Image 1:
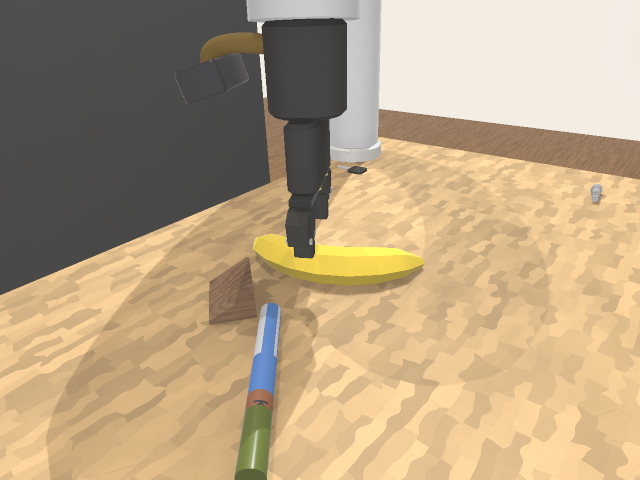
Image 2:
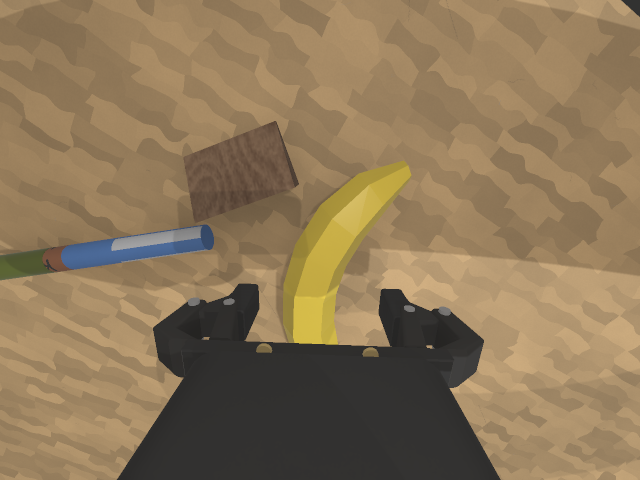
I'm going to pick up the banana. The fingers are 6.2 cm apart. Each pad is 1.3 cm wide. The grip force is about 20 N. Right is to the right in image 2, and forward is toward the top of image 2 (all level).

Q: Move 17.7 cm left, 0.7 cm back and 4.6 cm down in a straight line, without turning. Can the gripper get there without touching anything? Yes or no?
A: No
